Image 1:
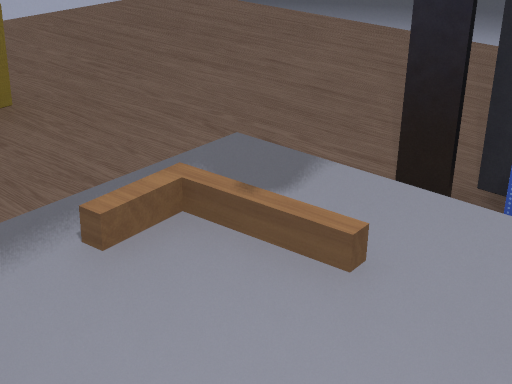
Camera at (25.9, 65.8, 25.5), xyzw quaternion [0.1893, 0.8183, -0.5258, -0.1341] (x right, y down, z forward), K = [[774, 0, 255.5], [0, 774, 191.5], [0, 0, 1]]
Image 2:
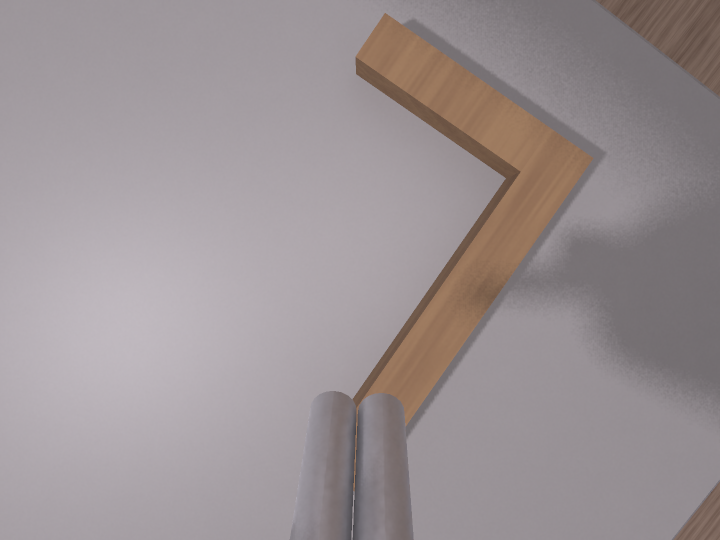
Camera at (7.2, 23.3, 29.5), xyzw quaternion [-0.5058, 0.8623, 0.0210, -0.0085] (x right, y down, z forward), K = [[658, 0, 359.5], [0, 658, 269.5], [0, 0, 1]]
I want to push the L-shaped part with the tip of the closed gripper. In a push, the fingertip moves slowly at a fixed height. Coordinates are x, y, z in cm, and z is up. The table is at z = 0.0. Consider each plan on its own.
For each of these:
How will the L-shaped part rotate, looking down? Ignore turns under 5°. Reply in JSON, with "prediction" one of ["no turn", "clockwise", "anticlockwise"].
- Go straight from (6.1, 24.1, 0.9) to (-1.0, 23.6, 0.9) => {"prediction": "anticlockwise"}
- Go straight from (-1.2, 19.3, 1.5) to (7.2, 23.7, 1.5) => {"prediction": "clockwise"}
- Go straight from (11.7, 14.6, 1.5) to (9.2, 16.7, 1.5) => {"prediction": "no turn"}
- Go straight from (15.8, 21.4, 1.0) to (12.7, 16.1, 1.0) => {"prediction": "clockwise"}
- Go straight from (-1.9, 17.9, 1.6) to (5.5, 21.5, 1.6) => {"prediction": "clockwise"}
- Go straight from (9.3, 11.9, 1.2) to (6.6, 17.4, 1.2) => {"prediction": "no turn"}
